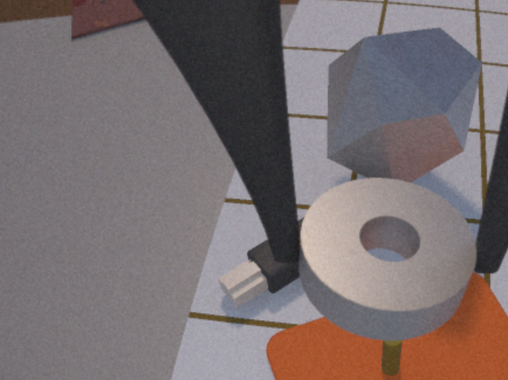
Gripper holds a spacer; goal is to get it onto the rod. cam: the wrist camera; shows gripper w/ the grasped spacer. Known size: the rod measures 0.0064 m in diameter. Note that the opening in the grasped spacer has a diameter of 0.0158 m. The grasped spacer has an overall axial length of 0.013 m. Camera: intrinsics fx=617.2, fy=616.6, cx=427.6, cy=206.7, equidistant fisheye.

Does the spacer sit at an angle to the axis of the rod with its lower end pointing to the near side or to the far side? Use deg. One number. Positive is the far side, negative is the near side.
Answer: -4.5
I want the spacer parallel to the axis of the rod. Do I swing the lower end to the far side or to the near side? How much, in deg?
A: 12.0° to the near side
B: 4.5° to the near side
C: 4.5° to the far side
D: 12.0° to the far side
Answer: C
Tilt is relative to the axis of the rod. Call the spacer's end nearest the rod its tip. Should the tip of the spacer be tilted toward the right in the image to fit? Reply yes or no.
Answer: yes
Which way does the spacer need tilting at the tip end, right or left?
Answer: Right
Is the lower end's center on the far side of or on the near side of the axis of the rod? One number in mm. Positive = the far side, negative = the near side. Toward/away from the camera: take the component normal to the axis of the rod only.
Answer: -1
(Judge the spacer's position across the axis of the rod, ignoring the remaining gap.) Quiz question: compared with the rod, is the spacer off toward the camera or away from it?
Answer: Toward it
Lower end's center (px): [383, 270]
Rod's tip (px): [392, 337]
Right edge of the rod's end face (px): [402, 337]
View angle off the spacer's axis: 40.1°
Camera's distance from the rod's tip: 20.1 cm
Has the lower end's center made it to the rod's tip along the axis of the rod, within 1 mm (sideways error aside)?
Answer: No
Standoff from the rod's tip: 39 mm
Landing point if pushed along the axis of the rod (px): [380, 339]
